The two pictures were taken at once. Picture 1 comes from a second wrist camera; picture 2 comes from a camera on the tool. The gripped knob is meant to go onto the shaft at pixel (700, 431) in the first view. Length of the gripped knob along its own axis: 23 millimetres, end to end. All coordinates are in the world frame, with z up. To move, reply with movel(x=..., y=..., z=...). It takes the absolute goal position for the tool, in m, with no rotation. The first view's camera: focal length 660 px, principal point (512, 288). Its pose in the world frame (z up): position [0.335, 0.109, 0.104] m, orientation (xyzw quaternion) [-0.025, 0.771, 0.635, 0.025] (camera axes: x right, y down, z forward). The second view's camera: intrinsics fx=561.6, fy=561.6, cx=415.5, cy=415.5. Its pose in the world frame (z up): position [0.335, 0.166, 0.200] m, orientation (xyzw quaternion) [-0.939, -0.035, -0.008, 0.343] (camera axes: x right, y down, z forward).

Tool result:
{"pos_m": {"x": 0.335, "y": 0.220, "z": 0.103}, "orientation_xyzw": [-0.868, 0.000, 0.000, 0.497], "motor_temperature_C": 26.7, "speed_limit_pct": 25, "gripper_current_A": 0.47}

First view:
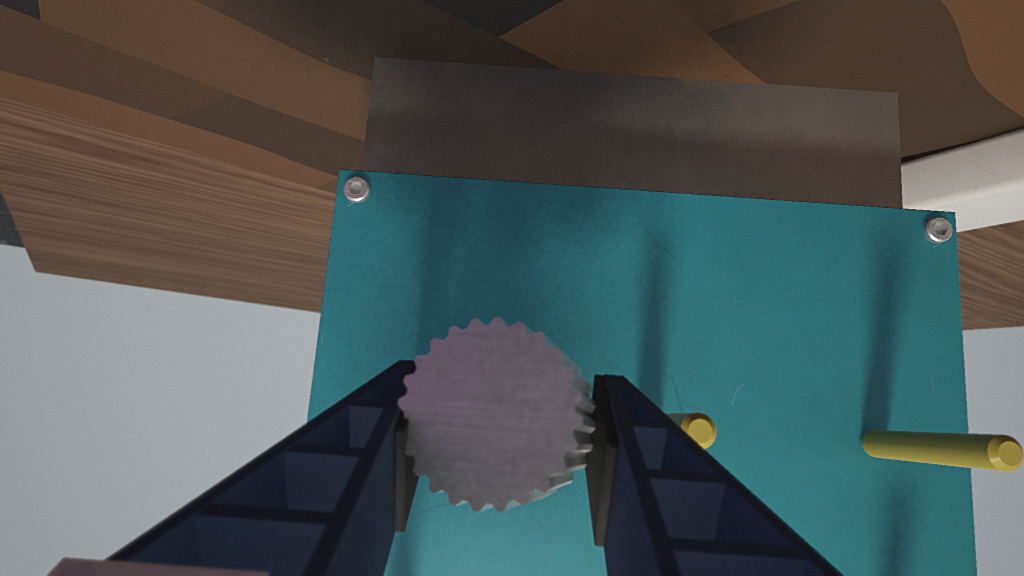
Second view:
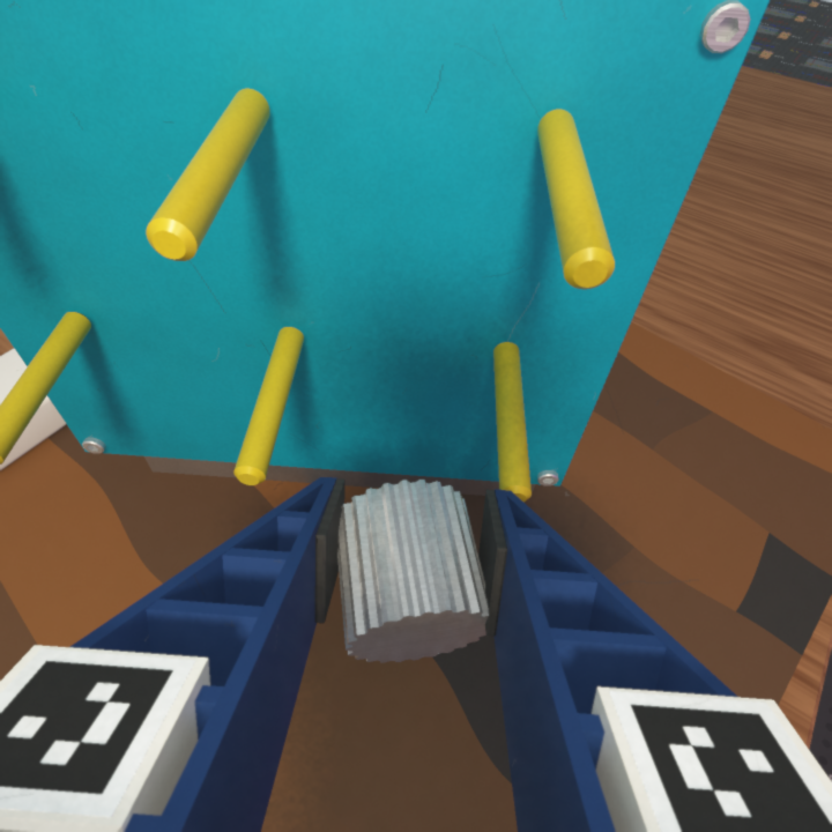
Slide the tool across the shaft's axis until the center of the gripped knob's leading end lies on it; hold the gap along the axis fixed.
movel(x=0.304, y=0.220, z=0.103)
